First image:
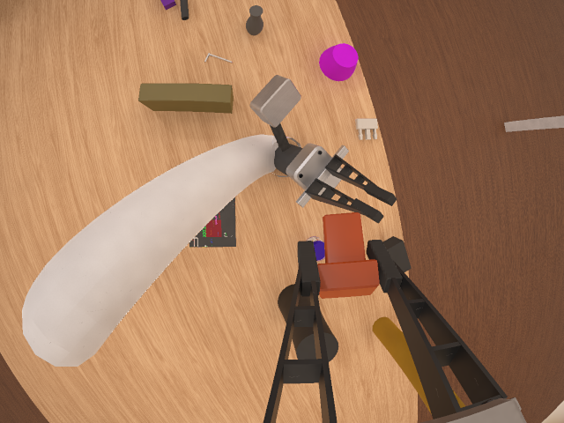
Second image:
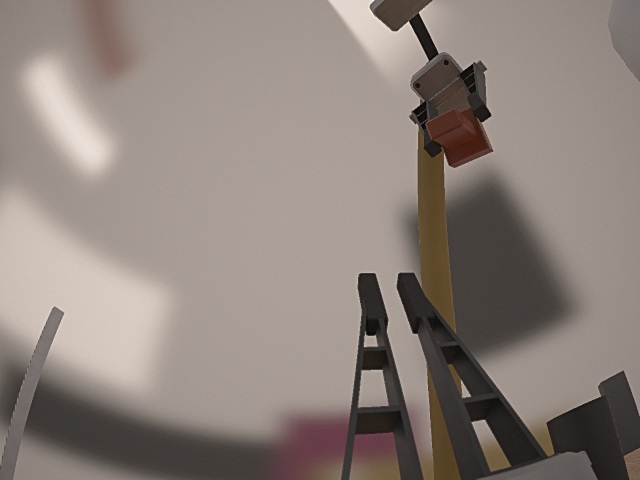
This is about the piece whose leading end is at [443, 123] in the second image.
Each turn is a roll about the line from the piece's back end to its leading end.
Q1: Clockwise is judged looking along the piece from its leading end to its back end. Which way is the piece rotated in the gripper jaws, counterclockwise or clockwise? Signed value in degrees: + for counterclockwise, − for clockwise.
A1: -10
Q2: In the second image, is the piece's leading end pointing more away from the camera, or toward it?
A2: Toward
